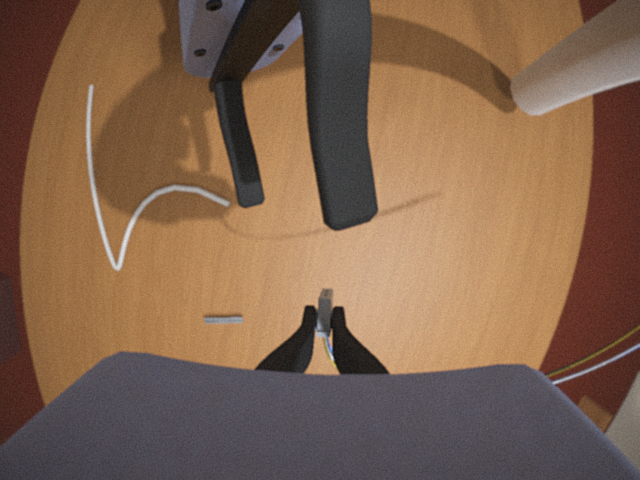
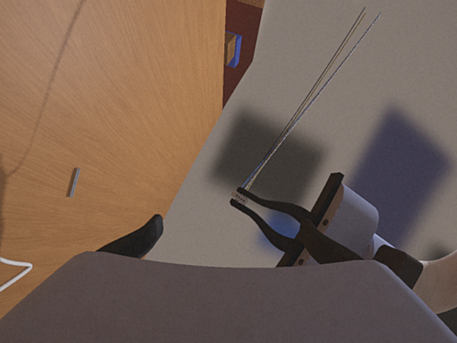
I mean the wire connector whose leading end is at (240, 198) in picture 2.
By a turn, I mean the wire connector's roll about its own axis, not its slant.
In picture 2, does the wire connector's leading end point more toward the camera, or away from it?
toward
